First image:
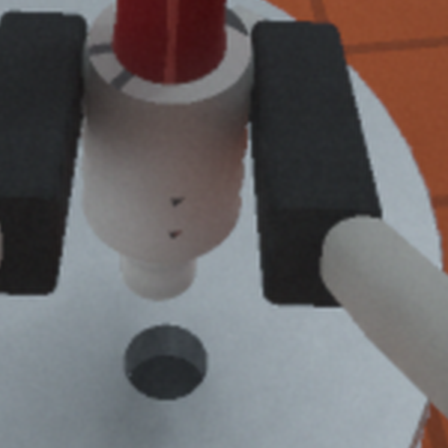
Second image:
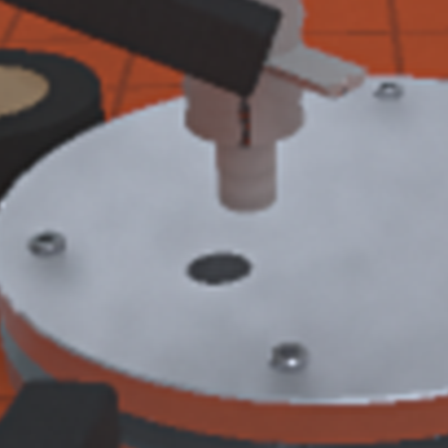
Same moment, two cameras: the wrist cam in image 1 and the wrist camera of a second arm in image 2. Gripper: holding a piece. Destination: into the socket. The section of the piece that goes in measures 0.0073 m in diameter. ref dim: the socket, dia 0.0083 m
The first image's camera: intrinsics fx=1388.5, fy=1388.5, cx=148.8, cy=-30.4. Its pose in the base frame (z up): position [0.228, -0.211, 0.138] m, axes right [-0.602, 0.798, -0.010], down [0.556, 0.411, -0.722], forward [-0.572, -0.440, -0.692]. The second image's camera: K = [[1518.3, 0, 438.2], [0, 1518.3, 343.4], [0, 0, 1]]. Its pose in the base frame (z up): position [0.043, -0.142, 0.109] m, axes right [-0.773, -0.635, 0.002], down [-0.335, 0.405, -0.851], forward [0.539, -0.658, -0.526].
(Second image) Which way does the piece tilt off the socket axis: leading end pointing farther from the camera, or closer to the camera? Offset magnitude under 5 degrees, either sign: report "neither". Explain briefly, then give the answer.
Leading end at (247, 199)
10 mm back along its center line: (245, 124)
If it were straight, that would be at (242, 123)
The difference has a component of 1.4 px closer to the camera
At about 3.37 px/mm, that's 1.4 / 3.37 = 0.4 mm
Its top leans asin(0.4 / 10) = 2° that way, so its leading end points farther from the camera
Final answer: neither
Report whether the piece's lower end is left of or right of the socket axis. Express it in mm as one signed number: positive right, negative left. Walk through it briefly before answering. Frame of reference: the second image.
Leading end at (247, 199), socket at (218, 268)
Gap along the axis ≈ 9.4 mm
Pushed straight in, it lands at (252, 266)
Its miss has a component of 33.6 px right
Scale that way ≈ 8.03 px/mm
Offset = 33.6 / 8.03 = 4.2 mm
Final answer: 4.2
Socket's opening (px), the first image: (165, 361)
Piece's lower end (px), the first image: (157, 270)
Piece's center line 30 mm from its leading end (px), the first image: (169, 46)
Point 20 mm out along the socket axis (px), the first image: (165, 241)
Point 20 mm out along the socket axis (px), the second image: (206, 120)
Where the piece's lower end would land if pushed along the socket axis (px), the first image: (158, 324)
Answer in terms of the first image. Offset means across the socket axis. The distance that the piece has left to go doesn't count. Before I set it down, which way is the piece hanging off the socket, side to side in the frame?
Left
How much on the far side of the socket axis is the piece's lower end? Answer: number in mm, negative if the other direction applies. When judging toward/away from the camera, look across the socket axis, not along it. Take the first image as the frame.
4.1
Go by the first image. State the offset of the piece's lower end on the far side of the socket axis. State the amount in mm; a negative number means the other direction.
4.1
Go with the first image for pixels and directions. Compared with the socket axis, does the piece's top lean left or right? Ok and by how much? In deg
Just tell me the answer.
Right, 2 degrees
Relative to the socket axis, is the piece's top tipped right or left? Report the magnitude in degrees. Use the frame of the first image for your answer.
Right, 2 degrees
